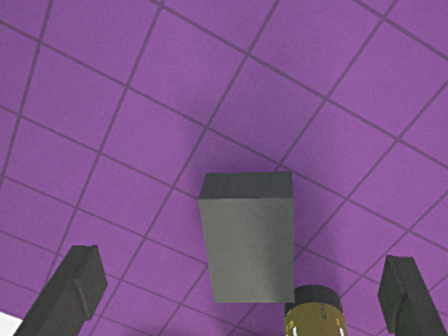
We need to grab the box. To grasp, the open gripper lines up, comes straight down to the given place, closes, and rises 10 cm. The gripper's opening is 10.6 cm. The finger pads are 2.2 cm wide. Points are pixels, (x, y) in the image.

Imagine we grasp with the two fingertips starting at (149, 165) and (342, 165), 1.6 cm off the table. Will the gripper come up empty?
Yes.
